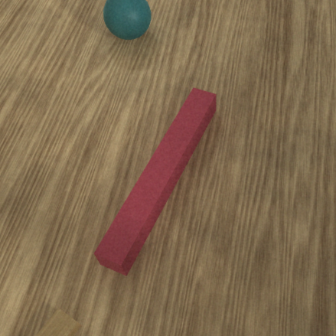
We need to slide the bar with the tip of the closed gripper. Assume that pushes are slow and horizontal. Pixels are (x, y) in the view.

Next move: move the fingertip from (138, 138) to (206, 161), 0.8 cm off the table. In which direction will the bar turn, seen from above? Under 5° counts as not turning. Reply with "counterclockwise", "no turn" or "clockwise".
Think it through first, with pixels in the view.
In the view, it goes mostly right.
The center of mass is at (163, 171). Projected to the push's height, it's at (164, 175).
The push's line passes above the center of mass.
Pushing right, above the center of mass, turns it clockwise.
Answer: clockwise
